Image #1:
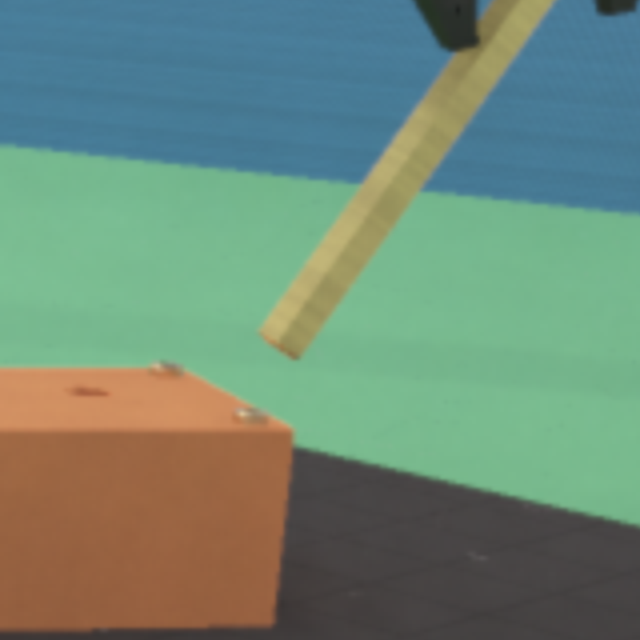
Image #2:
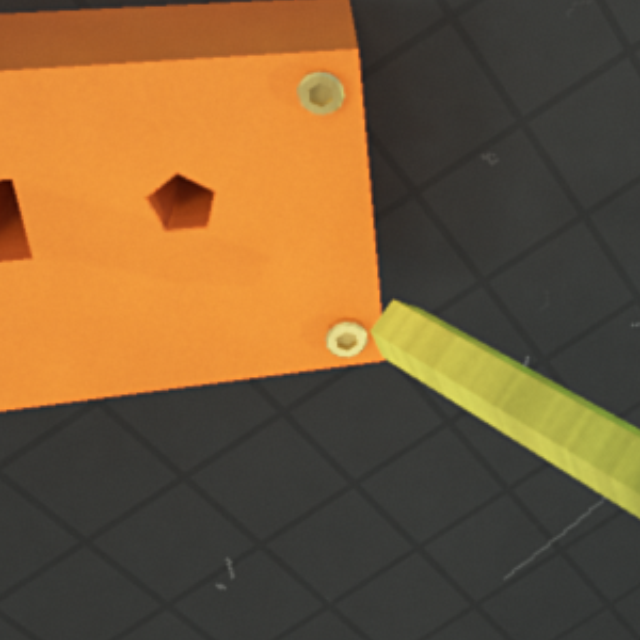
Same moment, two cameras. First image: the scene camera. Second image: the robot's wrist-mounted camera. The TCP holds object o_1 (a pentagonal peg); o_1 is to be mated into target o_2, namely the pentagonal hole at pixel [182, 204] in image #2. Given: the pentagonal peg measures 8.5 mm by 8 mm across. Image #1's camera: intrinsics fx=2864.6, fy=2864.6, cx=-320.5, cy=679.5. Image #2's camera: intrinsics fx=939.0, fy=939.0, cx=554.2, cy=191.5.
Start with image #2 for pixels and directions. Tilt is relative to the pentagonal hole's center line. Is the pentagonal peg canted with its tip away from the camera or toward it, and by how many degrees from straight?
Tip away from the camera, 6°

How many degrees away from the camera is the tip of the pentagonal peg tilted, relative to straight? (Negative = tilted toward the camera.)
6°

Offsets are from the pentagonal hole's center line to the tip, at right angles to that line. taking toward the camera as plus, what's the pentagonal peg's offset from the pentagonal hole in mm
-12.8 mm
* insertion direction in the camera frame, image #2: [-0.23, -0.39, 0.89]
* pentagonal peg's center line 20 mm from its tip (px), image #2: [490, 382]
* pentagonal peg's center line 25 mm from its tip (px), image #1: [366, 224]
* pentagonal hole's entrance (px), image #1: [88, 391]
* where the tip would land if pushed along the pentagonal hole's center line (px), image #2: [388, 288]
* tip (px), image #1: [278, 348]

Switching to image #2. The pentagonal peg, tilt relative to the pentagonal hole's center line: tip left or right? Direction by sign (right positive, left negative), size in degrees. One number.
-32
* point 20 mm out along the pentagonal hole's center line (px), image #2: [162, 272]
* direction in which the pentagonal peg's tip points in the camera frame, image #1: [-0.56, 0.82, 0.12]
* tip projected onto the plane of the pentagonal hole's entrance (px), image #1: [271, 412]
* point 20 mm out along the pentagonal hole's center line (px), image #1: [98, 277]
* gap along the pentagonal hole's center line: 11.1 mm
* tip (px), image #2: [394, 326]

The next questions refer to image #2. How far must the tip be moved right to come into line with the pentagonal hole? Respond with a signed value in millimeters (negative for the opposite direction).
-29.1

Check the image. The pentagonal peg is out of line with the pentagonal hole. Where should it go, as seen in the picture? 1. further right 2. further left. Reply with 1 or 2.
2

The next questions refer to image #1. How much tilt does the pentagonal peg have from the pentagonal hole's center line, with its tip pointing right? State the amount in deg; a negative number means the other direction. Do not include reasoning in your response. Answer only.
-30

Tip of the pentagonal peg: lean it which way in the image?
Right
